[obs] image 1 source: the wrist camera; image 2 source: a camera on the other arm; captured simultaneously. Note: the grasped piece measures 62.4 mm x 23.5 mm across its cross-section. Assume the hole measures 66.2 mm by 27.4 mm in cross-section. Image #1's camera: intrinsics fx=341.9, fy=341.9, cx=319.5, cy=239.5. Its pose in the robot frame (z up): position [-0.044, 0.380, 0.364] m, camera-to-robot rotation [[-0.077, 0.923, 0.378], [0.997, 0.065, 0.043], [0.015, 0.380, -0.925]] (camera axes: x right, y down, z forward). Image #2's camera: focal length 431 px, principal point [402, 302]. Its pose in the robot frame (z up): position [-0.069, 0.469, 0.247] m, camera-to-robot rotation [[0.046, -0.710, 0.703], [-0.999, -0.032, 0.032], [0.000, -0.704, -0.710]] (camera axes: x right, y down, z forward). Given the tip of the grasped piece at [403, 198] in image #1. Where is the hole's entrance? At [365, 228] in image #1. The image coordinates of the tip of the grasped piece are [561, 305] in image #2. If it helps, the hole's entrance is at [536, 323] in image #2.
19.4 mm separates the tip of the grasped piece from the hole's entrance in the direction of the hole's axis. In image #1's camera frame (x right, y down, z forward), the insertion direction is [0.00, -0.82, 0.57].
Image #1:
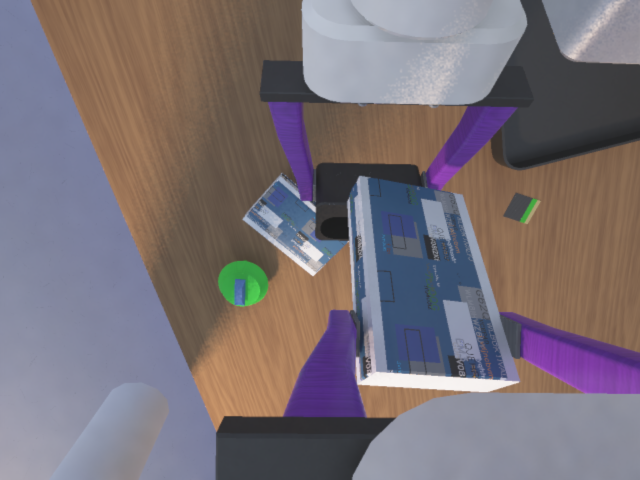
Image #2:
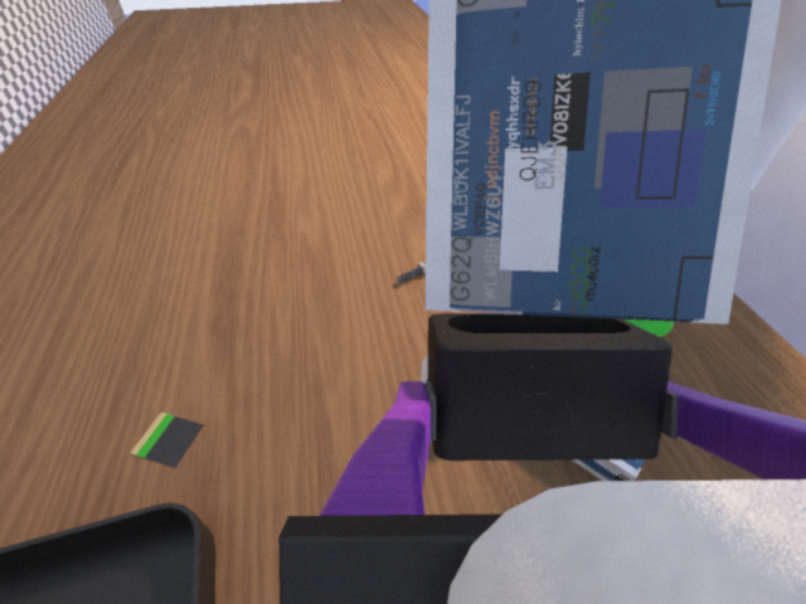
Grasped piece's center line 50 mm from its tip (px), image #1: [416, 275]
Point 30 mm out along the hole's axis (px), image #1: [368, 263]
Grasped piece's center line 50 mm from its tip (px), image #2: [580, 77]
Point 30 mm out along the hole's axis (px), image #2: [541, 243]
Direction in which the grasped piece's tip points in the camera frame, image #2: [0.00, 0.98, 0.21]
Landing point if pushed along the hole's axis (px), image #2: [555, 382]
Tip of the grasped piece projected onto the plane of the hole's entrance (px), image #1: [399, 173]
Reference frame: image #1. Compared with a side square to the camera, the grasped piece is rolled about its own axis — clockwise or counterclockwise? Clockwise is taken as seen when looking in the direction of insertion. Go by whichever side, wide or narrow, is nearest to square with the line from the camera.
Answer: Clockwise
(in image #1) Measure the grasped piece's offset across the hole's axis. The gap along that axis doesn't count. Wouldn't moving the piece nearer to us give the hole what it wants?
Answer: No
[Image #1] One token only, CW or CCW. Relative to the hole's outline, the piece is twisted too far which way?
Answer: CW
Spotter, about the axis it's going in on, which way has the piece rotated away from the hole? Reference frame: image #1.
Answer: Clockwise
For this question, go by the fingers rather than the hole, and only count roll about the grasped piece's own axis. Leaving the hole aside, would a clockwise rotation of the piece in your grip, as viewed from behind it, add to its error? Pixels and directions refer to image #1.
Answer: Yes
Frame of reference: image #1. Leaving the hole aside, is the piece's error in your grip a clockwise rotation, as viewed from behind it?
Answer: Yes
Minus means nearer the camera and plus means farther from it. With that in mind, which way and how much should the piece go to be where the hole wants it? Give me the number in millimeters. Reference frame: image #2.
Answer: +57.5 mm
